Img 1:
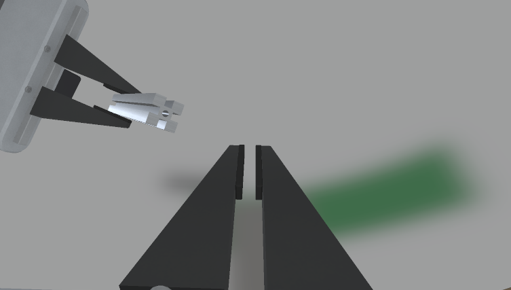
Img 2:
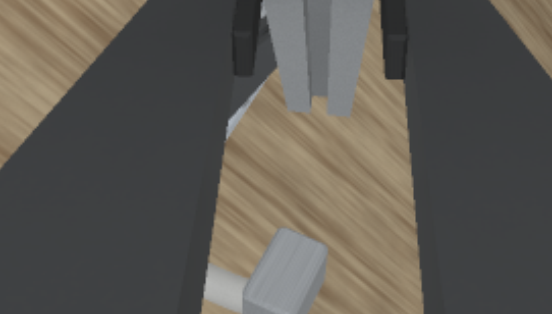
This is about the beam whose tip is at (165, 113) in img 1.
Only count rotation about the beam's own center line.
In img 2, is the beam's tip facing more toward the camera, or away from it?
away
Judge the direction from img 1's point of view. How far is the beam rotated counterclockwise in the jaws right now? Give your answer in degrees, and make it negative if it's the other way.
4.2
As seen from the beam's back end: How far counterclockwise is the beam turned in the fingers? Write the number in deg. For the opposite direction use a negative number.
-4.2
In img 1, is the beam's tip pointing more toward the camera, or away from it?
toward
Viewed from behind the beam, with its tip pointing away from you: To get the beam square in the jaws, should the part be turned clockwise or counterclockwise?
counterclockwise
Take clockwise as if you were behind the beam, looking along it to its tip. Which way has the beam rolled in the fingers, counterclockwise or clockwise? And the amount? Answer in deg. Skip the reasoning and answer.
4.2° clockwise
